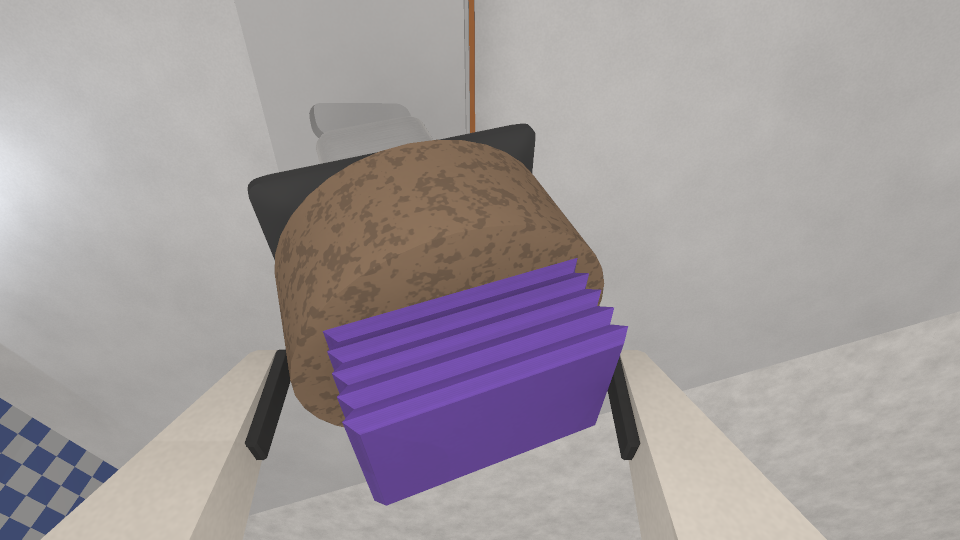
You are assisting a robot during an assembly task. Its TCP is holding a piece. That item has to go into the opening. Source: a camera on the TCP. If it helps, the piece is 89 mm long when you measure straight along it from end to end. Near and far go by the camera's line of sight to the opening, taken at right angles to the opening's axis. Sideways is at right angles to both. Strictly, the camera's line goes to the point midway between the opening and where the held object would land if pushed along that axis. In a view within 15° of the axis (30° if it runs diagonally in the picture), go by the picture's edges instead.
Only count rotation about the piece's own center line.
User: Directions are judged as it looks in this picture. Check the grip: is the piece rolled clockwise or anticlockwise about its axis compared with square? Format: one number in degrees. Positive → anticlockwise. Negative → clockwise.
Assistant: 0
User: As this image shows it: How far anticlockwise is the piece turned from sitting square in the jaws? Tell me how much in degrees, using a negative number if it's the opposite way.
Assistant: 0
